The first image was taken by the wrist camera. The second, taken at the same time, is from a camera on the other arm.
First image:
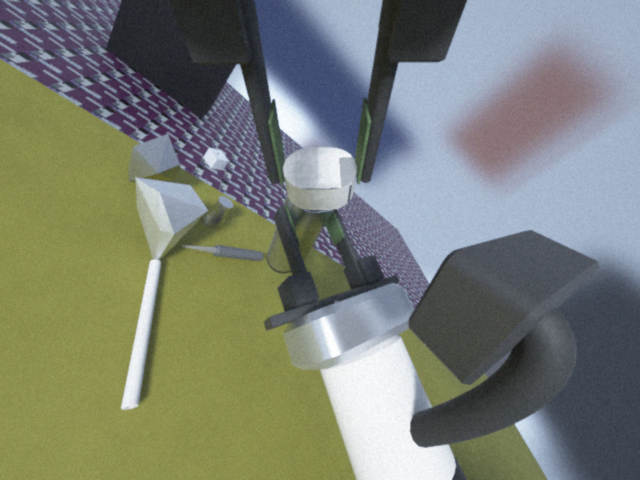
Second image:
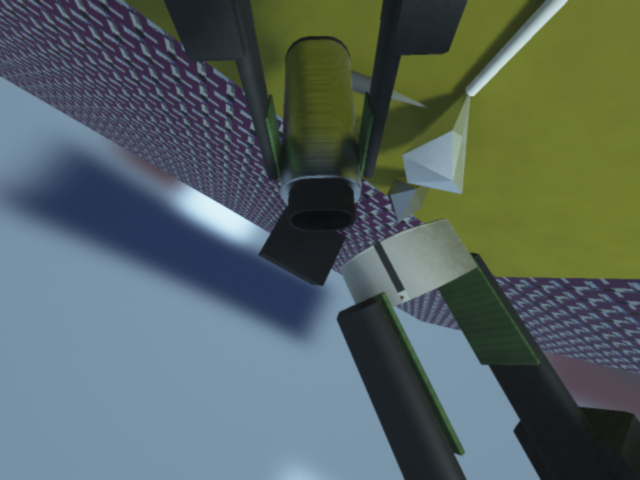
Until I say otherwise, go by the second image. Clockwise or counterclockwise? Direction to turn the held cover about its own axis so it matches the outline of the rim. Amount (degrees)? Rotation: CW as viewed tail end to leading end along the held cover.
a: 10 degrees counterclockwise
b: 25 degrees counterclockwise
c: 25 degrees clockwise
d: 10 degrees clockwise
b

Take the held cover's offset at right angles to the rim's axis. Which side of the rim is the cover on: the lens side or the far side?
the lens side

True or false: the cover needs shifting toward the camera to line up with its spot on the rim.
False

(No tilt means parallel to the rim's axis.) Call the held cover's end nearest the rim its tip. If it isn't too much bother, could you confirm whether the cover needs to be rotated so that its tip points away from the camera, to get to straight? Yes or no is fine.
Yes

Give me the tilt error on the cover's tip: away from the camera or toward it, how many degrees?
Toward the camera, 5°

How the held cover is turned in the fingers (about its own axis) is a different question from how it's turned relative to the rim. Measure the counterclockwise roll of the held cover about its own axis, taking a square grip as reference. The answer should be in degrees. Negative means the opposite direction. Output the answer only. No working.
0

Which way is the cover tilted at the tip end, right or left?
Left

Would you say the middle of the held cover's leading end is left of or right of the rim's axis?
right

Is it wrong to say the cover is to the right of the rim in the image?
No
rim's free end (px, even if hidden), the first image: (319, 183)
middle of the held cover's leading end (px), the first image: (320, 188)
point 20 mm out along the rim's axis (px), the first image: (330, 158)
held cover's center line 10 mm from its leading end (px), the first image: (320, 174)
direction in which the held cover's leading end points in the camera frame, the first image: [0.01, 0.52, 0.85]
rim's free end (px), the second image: (321, 221)
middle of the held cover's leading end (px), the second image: (392, 245)
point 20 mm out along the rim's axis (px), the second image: (322, 266)
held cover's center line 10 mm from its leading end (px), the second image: (409, 276)
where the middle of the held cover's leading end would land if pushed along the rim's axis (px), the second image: (384, 186)
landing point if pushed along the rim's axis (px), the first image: (308, 215)

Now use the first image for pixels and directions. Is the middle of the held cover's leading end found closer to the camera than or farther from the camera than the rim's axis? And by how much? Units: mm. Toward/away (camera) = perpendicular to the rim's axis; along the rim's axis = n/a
closer, 34 mm

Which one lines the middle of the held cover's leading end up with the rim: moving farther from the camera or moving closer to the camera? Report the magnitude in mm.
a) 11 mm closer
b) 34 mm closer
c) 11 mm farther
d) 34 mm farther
d
